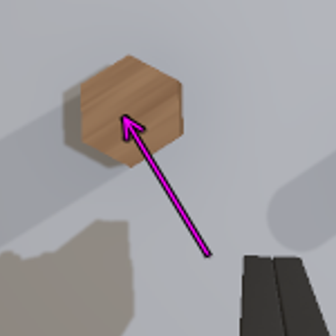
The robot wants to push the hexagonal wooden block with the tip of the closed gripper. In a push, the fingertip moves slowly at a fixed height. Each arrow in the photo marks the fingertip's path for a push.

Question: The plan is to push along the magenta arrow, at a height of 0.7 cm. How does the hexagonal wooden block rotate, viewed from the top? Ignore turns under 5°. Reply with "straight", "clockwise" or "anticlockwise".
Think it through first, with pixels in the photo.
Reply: The push goes from [207, 254] to [125, 118].
In the photo, it goes mostly up.
The center of mass is at [135, 110].
The push's line passes left of the center of mass.
Pushing up, left of the center of mass, turns it clockwise.
Answer: clockwise
